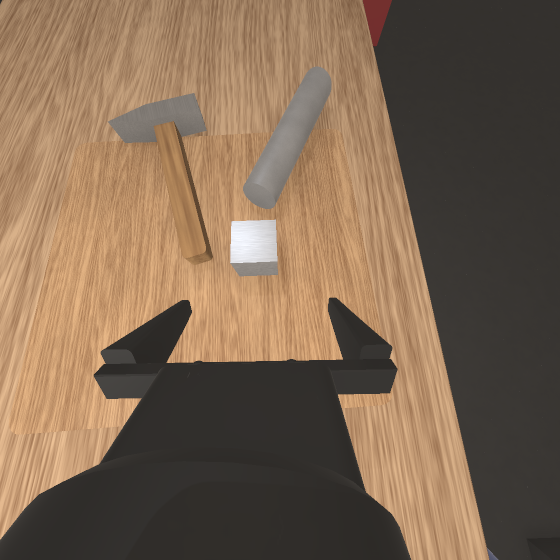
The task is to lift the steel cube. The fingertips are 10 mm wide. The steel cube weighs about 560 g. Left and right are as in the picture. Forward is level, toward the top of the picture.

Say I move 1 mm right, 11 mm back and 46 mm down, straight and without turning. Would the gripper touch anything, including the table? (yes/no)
no

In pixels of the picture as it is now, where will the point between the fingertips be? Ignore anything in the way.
[265, 326]
